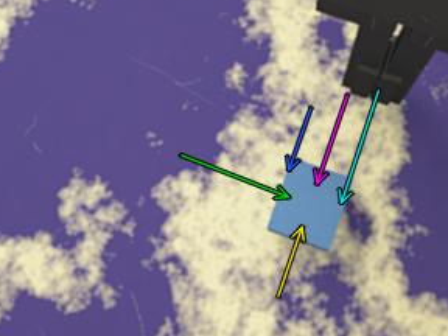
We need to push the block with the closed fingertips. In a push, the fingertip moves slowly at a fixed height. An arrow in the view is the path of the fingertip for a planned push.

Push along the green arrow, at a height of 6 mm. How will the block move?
It slides along with almost no turn.
